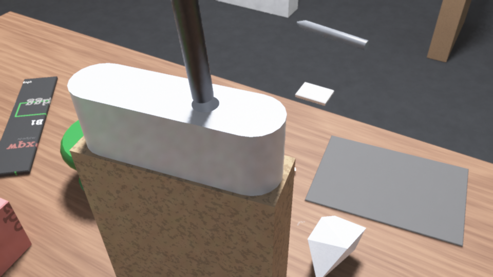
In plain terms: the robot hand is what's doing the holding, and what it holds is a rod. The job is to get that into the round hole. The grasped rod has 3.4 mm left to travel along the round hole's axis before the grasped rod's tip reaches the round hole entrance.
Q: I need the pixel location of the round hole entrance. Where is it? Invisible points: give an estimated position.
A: [205, 103]
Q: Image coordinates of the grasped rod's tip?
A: [202, 95]
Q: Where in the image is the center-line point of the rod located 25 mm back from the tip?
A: [188, 17]
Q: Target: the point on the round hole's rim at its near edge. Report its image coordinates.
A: [206, 112]
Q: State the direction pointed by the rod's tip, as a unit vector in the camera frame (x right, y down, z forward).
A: [0.07, 0.67, 0.74]
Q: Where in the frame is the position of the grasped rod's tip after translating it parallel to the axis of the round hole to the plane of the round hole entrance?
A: [203, 105]
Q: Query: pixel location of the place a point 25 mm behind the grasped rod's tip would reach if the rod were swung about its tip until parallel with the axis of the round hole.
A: [194, 11]
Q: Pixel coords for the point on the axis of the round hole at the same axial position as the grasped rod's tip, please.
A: [204, 93]
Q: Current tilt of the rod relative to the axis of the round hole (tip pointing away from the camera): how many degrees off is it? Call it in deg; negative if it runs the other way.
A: 6
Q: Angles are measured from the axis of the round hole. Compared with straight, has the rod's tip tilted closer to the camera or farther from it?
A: Farther from the camera.
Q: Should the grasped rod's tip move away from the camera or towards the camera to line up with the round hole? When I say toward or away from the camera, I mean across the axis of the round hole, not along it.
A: away
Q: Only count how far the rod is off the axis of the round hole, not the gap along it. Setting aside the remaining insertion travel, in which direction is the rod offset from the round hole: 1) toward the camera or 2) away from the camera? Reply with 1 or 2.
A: 1
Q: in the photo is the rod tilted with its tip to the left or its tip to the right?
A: right
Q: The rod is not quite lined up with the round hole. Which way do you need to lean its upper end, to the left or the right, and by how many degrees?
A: To the right, 4°
